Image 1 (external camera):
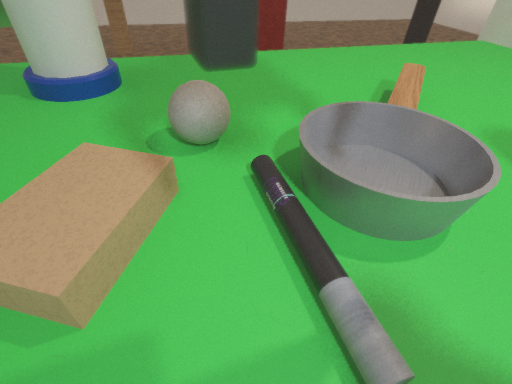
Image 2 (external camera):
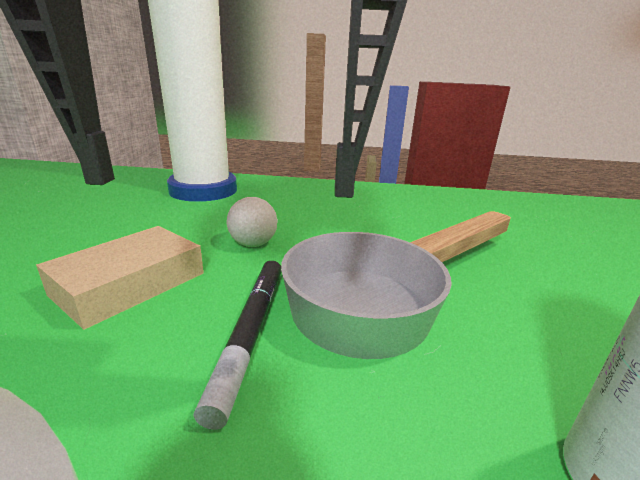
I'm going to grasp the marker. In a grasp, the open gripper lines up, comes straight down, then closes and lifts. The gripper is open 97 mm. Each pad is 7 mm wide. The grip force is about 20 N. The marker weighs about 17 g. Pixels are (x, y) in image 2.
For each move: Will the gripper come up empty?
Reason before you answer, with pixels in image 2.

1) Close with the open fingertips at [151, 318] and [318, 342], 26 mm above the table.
Way in: clear.
Between the pads: nothing. They close 10 mm short of it.
Answer: Yes
